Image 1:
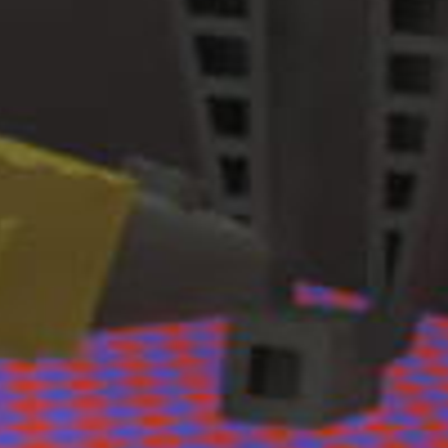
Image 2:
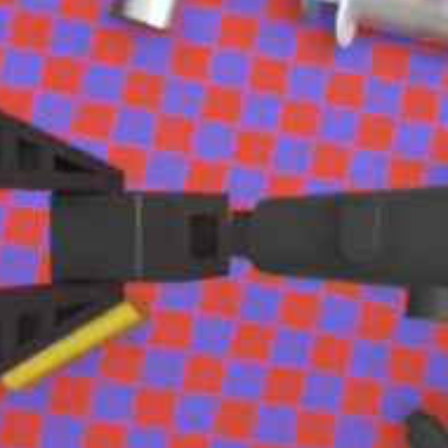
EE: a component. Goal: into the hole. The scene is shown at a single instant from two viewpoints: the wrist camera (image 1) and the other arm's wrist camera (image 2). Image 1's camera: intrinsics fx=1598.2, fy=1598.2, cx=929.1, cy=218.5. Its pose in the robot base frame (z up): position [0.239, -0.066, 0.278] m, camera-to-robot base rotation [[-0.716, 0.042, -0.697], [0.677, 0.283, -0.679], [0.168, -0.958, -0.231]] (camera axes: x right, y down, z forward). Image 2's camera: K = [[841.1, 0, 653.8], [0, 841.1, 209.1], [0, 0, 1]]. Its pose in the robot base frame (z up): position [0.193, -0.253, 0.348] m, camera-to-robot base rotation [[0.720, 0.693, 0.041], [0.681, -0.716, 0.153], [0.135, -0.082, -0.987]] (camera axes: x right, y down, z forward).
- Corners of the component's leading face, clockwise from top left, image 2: (231, 209), (260, 218), (254, 263), (224, 256)
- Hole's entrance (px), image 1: (275, 372)
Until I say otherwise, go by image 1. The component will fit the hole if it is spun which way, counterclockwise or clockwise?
counterclockwise
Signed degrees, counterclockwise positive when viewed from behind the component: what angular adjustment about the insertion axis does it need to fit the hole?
+12
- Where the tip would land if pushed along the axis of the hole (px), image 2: (143, 236)
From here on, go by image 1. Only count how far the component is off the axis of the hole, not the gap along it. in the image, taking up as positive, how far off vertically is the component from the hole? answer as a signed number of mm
+16.0 mm
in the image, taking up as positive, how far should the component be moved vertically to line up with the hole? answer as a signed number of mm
-16.0 mm
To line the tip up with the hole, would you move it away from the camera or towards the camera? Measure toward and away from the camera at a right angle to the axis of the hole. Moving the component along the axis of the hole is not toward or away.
Away
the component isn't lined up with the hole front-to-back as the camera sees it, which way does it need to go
back, away from the camera
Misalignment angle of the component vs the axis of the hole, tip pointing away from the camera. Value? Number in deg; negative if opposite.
1
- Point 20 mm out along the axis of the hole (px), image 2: (310, 236)
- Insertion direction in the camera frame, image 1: [0.02, -0.02, 1.00]
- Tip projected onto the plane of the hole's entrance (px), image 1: (286, 262)
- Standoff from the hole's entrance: 17.1 mm
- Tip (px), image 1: (234, 268)
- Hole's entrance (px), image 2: (204, 235)
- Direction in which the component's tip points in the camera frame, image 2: [-0.99, -0.01, 0.17]
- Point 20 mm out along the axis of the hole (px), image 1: (212, 389)
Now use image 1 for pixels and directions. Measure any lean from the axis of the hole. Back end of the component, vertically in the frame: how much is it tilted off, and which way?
5°, up
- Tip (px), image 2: (243, 237)
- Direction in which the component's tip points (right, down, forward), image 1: [0.02, 0.07, 1.00]
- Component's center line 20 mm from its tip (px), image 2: (357, 238)
